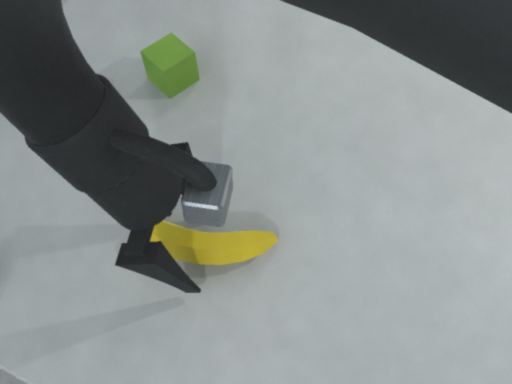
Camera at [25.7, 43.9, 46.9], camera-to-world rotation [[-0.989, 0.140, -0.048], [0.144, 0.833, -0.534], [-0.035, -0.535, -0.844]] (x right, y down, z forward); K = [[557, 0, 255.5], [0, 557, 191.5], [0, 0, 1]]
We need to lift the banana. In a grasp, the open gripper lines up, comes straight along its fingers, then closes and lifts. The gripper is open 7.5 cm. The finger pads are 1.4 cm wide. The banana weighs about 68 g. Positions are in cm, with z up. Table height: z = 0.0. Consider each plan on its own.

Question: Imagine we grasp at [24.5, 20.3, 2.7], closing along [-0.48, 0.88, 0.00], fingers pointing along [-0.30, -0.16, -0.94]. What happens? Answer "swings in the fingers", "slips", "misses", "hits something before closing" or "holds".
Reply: slips

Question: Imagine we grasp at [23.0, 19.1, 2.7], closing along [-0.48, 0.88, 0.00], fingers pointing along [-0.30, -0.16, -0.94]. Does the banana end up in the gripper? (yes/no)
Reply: no

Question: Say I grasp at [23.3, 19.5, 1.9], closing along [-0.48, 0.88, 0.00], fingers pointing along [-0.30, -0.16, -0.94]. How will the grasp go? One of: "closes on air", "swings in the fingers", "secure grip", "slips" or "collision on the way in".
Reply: slips

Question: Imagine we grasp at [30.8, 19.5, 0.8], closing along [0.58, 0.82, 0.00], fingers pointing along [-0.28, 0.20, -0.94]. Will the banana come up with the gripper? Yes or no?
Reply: Yes

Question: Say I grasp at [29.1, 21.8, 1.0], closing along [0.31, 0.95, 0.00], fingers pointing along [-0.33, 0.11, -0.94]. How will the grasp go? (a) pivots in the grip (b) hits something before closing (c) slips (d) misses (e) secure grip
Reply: e

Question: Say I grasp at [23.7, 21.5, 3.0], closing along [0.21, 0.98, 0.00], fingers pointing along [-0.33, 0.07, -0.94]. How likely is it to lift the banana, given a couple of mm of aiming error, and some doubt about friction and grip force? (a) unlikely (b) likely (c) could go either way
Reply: a

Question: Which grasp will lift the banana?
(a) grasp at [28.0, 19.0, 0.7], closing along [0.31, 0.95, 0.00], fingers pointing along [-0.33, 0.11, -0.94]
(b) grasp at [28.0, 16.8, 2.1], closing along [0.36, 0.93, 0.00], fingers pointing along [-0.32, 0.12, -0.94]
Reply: (a)

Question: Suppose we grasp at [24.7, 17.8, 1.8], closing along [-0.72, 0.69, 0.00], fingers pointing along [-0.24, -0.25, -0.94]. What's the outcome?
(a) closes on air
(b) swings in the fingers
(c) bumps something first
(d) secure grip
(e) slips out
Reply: e
